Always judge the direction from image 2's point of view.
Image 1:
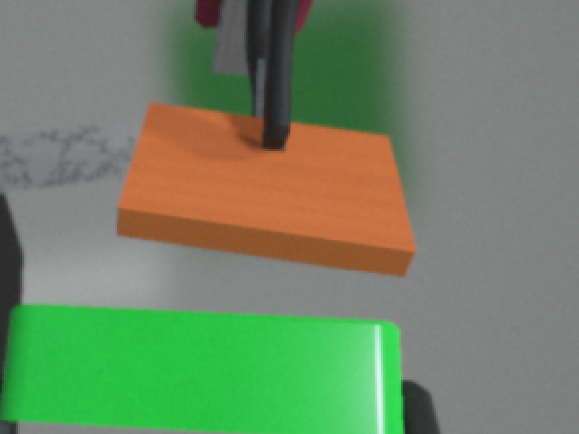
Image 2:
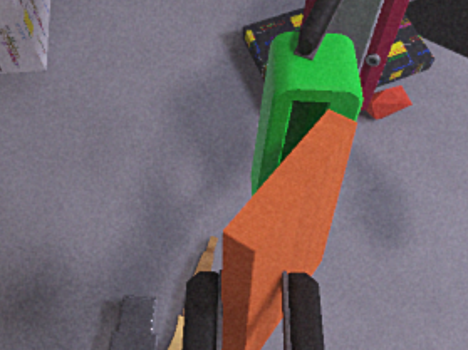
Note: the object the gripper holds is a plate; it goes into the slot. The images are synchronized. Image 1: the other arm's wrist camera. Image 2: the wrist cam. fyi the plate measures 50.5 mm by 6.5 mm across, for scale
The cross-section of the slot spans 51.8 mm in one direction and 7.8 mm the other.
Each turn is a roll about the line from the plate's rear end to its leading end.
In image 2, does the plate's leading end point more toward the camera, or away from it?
Away
